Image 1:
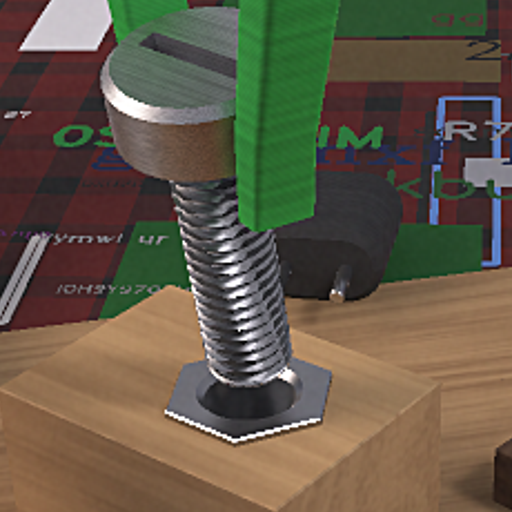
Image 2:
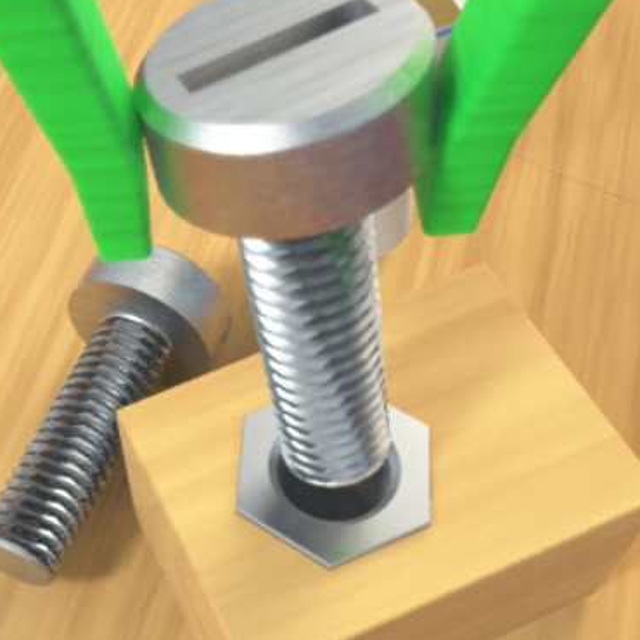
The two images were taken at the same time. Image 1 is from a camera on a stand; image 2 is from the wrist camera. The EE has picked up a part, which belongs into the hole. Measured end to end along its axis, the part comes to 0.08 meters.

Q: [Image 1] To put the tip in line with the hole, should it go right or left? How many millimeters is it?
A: left, 1 mm
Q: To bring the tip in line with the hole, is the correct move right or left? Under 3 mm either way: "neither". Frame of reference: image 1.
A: neither
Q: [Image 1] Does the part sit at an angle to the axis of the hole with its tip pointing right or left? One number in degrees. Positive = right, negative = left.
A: 5
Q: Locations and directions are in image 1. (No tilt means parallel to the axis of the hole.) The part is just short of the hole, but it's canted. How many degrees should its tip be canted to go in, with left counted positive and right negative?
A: +5°
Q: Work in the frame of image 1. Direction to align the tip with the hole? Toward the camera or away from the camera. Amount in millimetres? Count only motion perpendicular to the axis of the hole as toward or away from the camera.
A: 0 mm
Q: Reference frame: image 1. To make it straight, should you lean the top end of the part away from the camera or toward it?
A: away
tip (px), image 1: (250, 359)
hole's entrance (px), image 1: (249, 390)
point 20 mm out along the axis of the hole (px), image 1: (244, 314)
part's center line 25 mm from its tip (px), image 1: (235, 275)
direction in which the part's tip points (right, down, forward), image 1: [0.12, 0.66, 0.74]
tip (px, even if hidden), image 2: (335, 446)
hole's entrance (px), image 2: (334, 466)
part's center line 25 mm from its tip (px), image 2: (321, 350)
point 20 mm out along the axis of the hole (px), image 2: (343, 410)
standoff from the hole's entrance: 8 mm
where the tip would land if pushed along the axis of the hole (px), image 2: (332, 468)
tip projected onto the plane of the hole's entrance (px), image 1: (252, 390)
